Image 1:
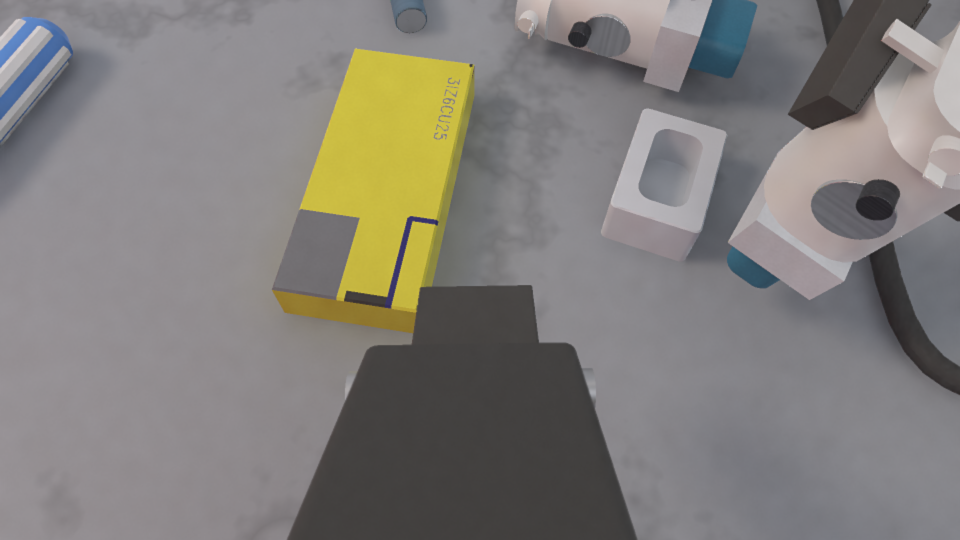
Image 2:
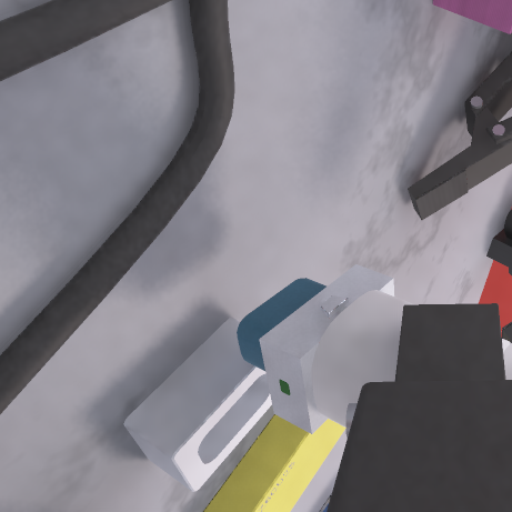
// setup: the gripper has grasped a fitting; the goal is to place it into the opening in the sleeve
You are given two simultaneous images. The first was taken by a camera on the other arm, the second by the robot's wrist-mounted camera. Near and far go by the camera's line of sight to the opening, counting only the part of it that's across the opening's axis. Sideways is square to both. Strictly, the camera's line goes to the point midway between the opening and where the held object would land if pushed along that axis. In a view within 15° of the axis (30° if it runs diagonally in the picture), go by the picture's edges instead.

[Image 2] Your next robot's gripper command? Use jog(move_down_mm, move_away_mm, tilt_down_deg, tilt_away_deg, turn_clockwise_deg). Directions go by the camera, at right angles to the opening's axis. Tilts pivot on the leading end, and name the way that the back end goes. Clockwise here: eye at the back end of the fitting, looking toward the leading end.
jog(24.5, 19.3, 4, 12, -13)
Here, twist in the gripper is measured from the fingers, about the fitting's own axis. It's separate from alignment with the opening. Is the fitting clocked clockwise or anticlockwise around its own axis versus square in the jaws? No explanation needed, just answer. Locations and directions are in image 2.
Clockwise
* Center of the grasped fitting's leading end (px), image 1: (760, 246)
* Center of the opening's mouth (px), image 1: (671, 166)
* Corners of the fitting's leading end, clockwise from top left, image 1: (757, 201), (796, 228), (763, 293), (722, 264)
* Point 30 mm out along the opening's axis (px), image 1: (705, 87)
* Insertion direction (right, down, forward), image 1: [-0.01, 0.47, 0.88]
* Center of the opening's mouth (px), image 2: (237, 417)
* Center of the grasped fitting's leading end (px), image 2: (275, 317)
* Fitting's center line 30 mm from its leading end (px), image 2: (376, 362)
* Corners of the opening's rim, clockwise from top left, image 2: (266, 368), (273, 392), (206, 469), (194, 447)
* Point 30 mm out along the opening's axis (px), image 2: (331, 481)
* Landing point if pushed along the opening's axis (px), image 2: (269, 313)
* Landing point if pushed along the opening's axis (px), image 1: (757, 249)
